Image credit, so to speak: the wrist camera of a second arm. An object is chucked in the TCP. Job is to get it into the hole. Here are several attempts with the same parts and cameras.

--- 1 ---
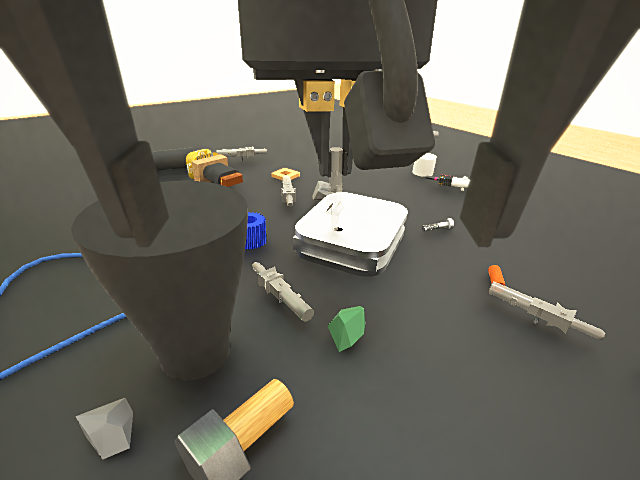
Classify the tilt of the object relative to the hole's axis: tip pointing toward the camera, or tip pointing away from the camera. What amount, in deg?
away, 1°
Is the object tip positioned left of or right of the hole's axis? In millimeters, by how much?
left, 2.8 mm
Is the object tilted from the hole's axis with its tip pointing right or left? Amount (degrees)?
right, 2°
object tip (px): (334, 229)
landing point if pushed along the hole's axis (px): (334, 229)
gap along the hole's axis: 0.2 mm

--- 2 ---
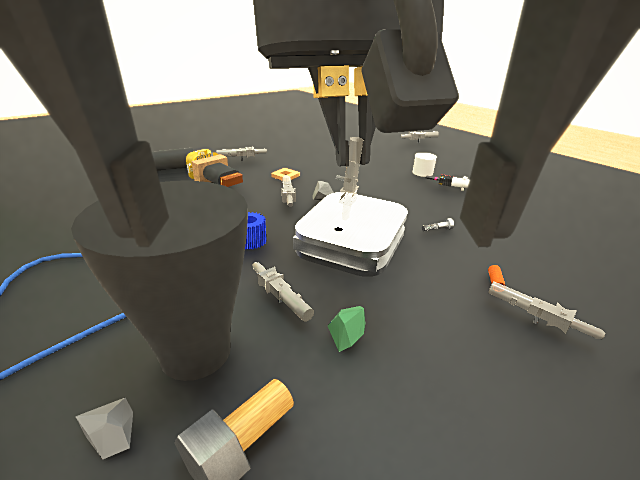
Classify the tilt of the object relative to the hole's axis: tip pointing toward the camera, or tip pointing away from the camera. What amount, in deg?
away, 4°
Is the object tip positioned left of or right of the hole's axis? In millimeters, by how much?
right, 4.4 mm
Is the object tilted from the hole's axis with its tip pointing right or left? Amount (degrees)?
left, 3°
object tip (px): (345, 219)
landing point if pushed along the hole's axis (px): (344, 228)
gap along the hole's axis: 8.0 mm
